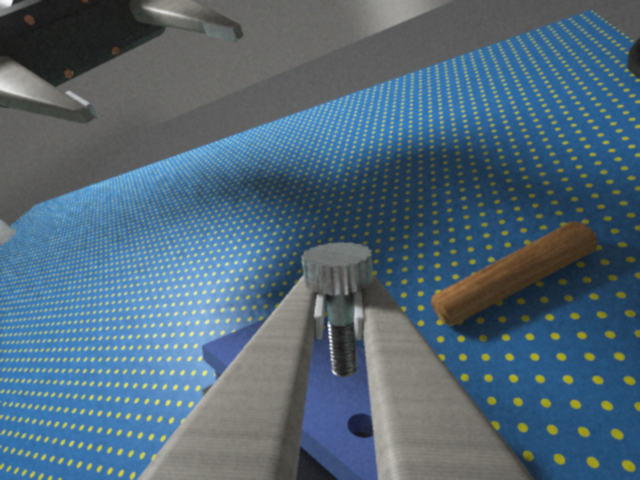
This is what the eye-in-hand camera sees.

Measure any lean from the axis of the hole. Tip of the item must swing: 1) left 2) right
1
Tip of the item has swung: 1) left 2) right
2
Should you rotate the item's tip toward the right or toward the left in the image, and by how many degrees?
Toward the left, 4°
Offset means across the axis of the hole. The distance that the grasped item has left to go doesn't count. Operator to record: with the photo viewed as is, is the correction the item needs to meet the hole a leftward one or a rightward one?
Rightward
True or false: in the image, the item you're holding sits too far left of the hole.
True
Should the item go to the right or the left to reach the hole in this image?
The right
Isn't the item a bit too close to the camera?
No
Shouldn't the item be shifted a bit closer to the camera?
Yes
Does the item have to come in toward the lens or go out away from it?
in
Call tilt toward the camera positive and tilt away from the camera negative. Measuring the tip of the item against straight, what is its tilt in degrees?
-3°
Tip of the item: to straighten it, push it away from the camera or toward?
Toward
